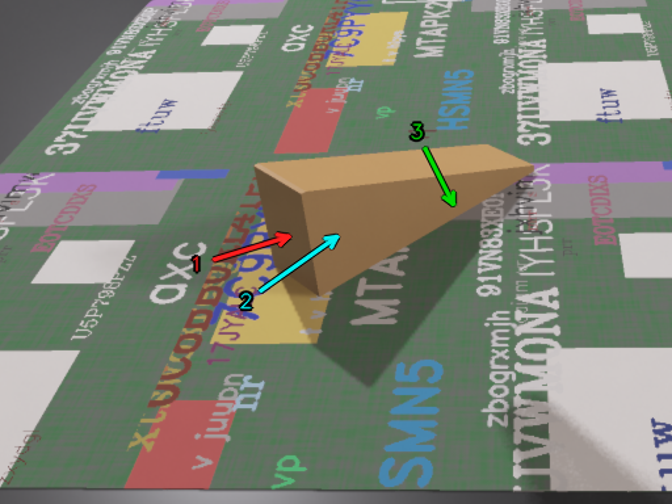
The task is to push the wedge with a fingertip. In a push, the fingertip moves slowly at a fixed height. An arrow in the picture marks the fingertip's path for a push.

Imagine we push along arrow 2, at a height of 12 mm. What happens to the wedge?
It slides along with almost no turn.
